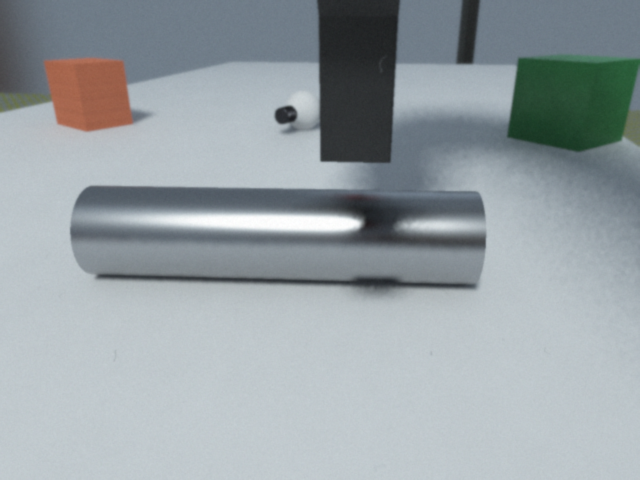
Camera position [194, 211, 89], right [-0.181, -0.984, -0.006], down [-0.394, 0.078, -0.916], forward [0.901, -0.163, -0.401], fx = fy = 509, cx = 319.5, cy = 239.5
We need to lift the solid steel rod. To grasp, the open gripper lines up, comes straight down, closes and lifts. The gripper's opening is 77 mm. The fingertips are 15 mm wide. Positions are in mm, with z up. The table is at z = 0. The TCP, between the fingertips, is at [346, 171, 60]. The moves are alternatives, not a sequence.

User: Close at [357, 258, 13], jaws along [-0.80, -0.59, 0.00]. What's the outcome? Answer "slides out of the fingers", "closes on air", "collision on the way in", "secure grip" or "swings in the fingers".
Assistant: slides out of the fingers

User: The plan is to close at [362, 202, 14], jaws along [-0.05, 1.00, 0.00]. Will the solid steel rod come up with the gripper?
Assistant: No
